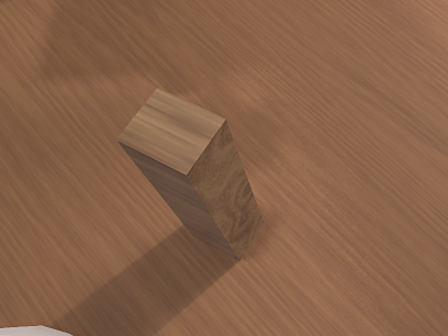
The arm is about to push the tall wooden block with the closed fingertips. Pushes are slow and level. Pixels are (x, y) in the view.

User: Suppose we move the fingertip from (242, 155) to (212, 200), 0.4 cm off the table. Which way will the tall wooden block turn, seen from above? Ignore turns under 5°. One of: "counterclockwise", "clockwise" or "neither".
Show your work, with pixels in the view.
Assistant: In the view, it goes mostly down.
The center of mass is at (206, 189). Projected to the push's height, it's at (226, 225).
The push's line passes left of the center of mass.
Pushing down, left of the center of mass, turns it counterclockwise.
Answer: counterclockwise
